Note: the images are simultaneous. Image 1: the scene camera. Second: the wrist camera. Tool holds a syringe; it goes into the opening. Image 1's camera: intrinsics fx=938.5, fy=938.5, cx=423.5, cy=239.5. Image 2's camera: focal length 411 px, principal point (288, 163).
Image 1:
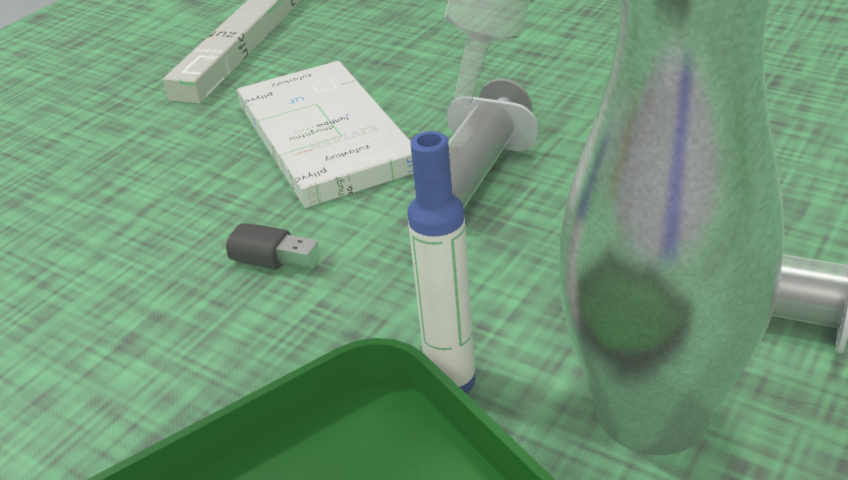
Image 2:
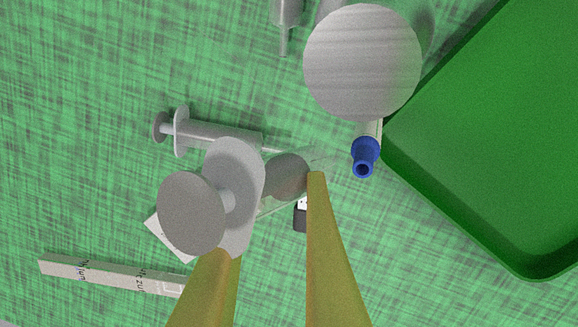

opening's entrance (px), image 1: (429, 140)
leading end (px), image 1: (462, 101)
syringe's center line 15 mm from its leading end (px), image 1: (478, 41)
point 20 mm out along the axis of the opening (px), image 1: (422, 63)
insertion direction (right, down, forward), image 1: [0.08, 0.79, 0.61]
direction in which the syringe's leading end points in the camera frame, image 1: [-0.23, 0.88, 0.41]
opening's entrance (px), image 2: (362, 169)
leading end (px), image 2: (331, 160)
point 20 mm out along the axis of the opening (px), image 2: (358, 191)
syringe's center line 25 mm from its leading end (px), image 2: (304, 170)
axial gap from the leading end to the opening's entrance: 3.1 mm
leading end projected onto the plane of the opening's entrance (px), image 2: (332, 157)
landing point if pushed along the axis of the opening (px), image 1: (462, 112)

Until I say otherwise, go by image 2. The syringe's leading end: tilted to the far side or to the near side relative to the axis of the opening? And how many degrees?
11.2° to the far side

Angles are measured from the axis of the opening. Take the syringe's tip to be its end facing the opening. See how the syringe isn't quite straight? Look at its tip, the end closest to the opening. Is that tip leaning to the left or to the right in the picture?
Right

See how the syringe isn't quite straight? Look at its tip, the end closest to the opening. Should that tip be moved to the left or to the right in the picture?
Left

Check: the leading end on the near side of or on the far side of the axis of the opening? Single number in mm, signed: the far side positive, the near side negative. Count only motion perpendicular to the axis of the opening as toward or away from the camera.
-2.4

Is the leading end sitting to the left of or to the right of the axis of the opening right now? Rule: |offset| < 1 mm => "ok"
left

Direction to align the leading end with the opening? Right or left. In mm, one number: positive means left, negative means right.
-14.0

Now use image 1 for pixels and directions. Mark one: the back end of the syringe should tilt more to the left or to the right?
left

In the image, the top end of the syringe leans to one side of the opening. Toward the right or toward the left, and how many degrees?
Toward the right, 18.3°

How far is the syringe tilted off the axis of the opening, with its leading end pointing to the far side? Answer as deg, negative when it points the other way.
-12.6
